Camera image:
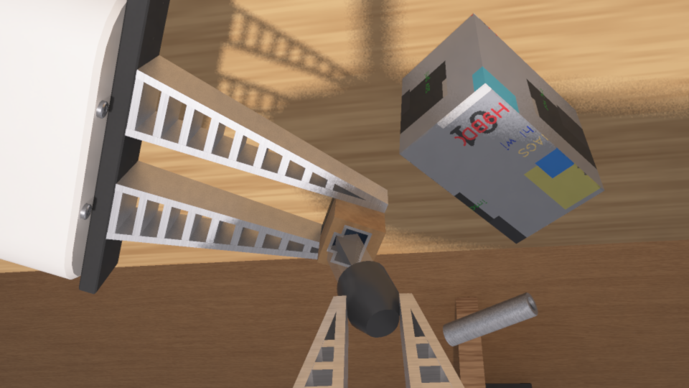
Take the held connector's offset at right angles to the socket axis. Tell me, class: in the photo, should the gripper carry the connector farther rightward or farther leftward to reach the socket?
It should carry it farther rightward.
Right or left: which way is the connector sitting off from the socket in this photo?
left
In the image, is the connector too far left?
Yes
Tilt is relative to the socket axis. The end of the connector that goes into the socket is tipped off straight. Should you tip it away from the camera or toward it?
away
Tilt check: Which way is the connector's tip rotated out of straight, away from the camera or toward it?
The tip is rotated 5° toward the camera.
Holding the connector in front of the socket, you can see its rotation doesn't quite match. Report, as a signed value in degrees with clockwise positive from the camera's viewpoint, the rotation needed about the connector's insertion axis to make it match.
+15 degrees
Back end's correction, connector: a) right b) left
b
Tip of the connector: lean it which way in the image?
Right
